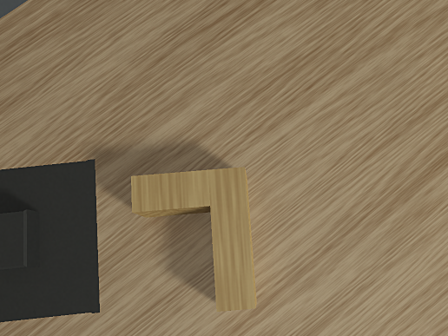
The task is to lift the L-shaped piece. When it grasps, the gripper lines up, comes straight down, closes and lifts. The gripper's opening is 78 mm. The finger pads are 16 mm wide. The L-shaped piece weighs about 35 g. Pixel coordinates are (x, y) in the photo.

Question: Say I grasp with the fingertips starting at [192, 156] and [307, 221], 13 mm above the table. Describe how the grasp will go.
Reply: It slips out as the fingers close.
